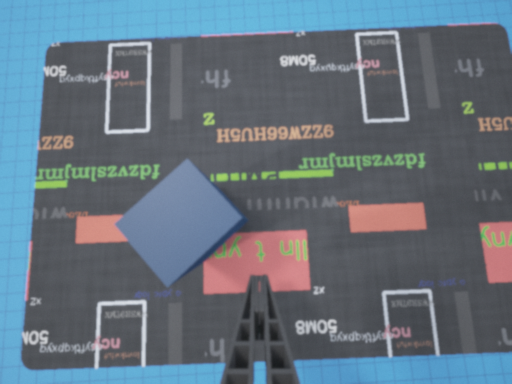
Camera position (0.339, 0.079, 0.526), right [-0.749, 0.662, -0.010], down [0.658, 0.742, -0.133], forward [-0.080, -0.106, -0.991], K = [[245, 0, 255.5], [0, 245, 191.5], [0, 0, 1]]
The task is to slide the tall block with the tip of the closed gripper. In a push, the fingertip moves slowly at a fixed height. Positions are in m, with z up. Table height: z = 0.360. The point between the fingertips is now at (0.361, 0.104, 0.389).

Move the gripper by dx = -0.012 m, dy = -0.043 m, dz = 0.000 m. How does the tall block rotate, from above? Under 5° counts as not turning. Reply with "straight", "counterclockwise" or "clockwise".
counterclockwise

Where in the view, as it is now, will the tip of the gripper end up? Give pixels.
(224, 212)
